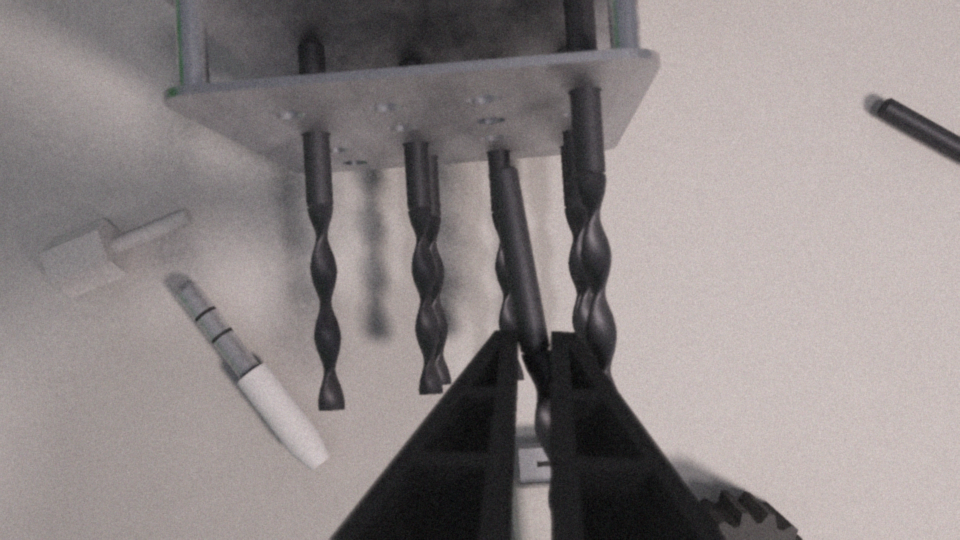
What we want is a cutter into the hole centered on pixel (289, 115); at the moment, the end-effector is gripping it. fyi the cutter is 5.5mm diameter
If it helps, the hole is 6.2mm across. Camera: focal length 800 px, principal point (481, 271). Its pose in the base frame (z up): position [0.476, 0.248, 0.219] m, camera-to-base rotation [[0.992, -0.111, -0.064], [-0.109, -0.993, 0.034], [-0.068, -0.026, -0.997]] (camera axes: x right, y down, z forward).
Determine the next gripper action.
Tilt the cutter's back end 7 degrees left, pivoting on its leading end. Shift the cutter 38.2 mm left and 3.8 mm away from the camera. Then guide it straight in.

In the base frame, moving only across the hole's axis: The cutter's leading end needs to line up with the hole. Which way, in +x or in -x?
-x

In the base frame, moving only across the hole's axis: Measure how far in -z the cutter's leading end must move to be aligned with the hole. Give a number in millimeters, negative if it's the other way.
-2.4

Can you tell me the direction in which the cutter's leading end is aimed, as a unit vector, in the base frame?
[-0.07, 1.00, 0.00]

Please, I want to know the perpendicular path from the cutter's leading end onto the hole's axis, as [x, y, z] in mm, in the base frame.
[-38.3, 1.7, 2.4]

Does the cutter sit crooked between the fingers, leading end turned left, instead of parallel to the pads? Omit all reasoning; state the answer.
Yes
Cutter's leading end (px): (502, 168)
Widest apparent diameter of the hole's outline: 34 px
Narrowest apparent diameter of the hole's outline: 8 px
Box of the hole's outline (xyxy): [271, 111, 306, 119]
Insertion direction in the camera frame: [-0.06, -1.00, 0.03]
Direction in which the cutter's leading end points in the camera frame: [-0.18, -0.98, 0.03]

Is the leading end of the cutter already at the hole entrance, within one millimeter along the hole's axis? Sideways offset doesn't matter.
No
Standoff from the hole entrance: 12.4 mm
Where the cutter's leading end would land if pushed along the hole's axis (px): (497, 101)
